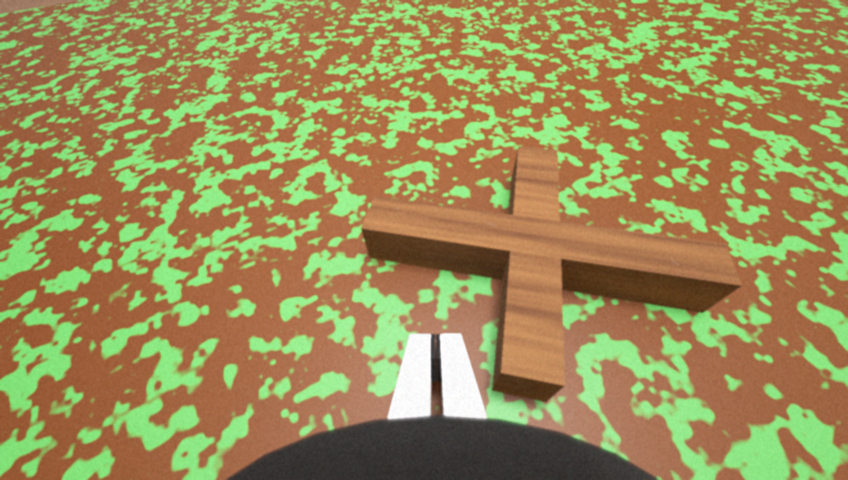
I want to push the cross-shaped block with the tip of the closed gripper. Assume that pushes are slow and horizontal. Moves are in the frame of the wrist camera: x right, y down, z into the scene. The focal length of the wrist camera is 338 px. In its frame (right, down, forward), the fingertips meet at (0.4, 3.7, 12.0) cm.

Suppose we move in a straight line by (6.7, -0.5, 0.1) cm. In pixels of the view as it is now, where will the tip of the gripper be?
(622, 328)

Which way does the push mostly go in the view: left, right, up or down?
right

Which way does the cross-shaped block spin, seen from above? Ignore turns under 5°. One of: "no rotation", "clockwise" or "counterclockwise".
counterclockwise
